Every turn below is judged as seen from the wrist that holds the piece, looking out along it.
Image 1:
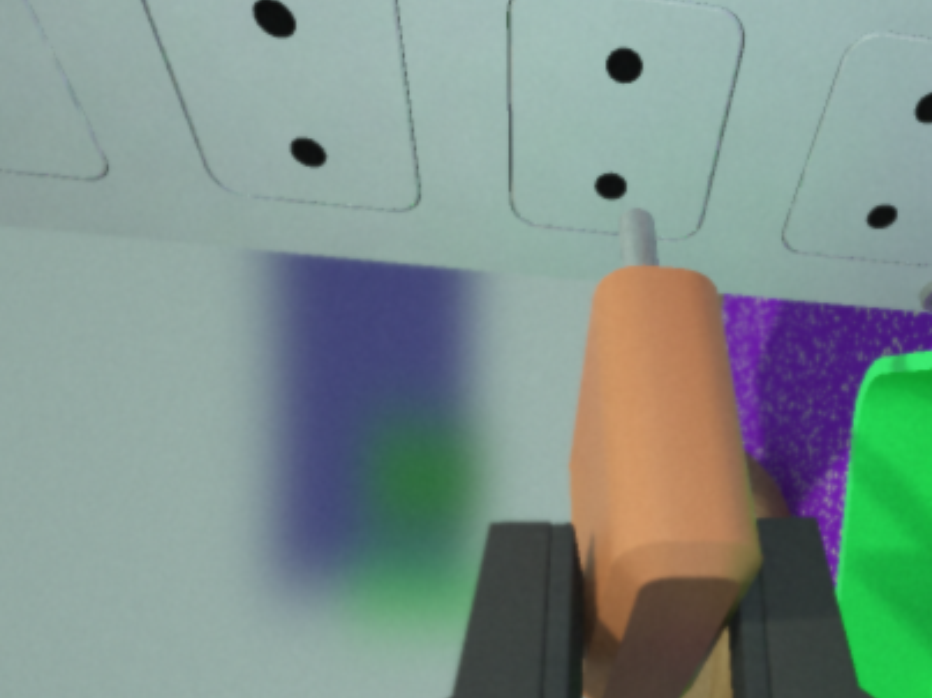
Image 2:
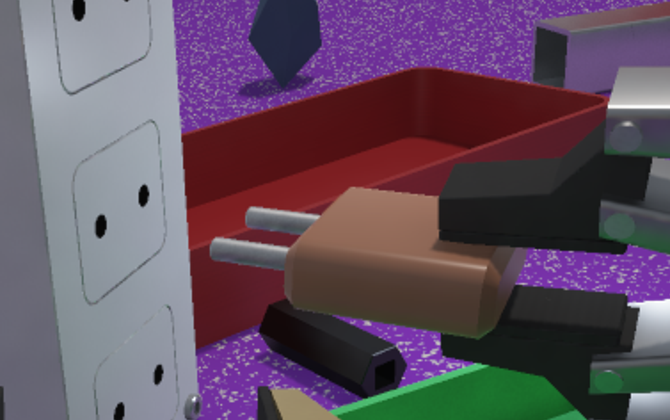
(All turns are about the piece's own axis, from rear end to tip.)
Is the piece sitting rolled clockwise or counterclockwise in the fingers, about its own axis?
clockwise
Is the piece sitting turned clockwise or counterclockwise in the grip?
clockwise
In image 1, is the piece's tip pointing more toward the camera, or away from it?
away
